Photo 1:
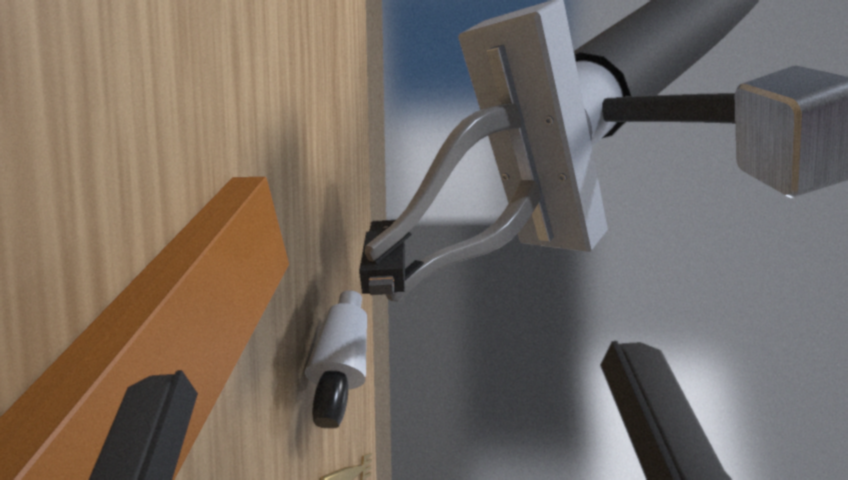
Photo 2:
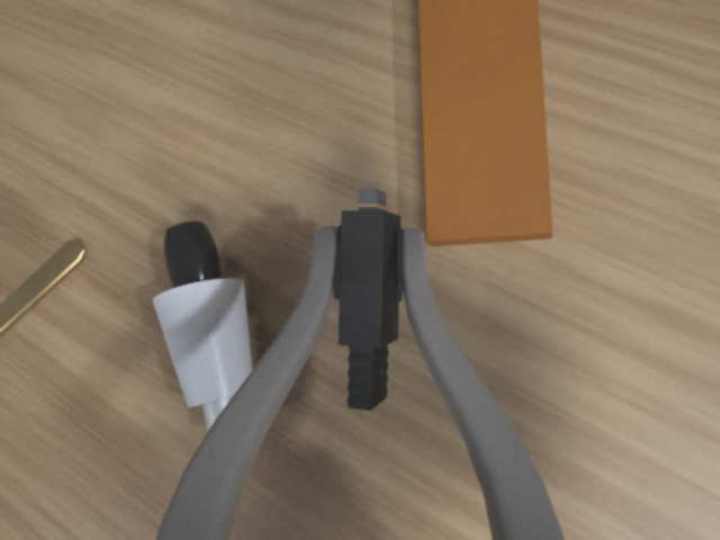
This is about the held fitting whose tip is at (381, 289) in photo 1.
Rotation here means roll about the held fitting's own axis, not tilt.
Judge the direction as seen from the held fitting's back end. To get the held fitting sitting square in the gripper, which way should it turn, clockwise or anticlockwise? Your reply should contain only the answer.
Clockwise
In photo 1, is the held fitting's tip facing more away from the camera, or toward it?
Toward
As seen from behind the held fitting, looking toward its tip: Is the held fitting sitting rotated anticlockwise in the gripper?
Yes
